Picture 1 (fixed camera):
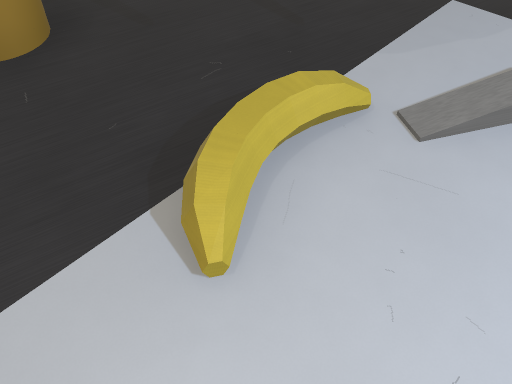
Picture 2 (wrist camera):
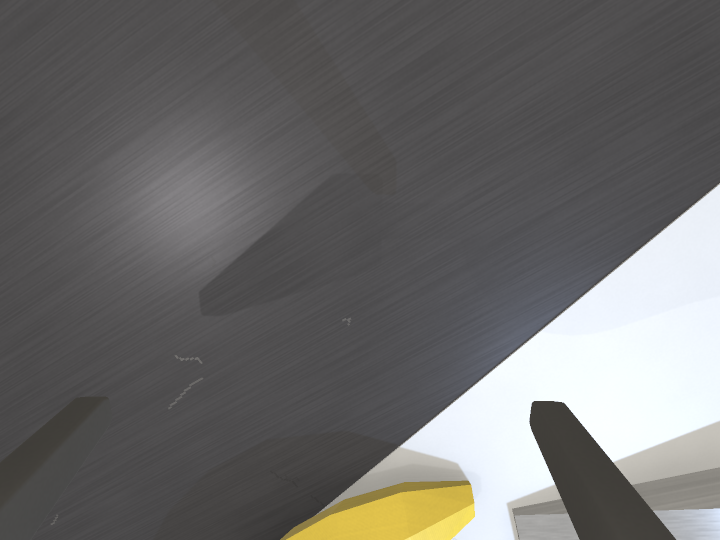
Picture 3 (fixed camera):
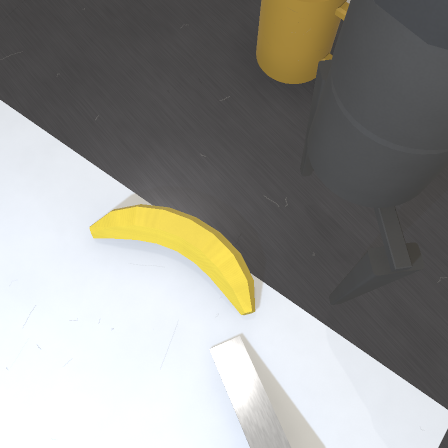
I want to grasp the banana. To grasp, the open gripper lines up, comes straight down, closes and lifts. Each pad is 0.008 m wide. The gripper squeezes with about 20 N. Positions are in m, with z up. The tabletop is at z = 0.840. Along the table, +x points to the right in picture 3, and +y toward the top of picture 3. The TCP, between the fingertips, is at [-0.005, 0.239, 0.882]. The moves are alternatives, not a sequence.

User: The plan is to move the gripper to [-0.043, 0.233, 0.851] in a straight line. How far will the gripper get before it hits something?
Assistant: All the way

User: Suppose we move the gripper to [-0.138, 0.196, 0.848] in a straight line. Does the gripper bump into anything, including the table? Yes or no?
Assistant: Yes

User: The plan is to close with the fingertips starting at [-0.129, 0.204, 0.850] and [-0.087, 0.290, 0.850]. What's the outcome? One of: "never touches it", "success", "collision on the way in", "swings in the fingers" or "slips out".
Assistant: success

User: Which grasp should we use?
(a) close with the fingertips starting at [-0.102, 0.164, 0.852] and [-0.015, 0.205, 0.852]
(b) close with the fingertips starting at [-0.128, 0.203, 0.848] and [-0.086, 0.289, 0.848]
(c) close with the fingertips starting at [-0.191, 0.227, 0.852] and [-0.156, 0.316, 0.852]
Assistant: (b)

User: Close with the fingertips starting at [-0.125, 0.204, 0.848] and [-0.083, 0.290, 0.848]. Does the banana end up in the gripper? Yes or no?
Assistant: Yes

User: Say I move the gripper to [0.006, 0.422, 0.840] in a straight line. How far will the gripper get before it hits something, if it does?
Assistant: About 0.112 m

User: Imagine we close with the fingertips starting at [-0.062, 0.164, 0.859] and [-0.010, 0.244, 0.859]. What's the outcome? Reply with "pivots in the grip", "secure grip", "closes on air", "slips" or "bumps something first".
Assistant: closes on air

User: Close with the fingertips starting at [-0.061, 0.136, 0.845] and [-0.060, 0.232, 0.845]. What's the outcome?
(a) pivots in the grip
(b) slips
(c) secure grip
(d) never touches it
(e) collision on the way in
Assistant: e
